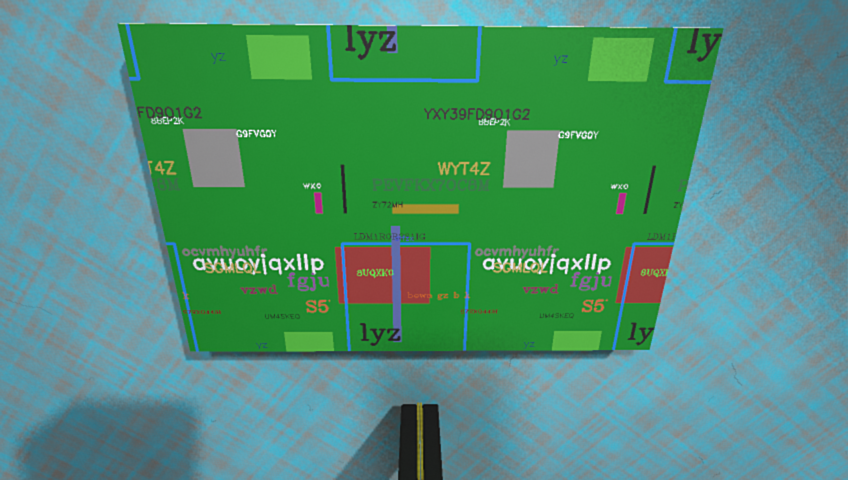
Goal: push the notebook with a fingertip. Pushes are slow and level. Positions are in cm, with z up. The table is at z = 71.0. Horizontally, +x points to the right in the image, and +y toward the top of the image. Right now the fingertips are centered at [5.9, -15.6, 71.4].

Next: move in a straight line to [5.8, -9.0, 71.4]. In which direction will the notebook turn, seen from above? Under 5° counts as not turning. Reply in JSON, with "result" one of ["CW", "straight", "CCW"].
{"result": "straight"}

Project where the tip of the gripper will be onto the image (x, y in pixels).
[418, 222]

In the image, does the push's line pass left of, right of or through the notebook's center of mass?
Through it
